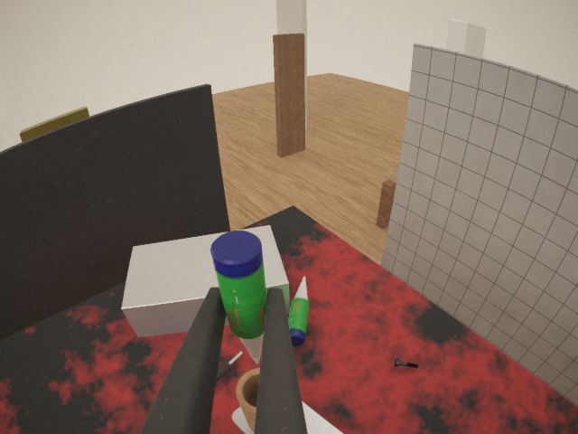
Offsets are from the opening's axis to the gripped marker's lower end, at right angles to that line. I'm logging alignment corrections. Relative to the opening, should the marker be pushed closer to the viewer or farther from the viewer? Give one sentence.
It should be pushed farther from the viewer.
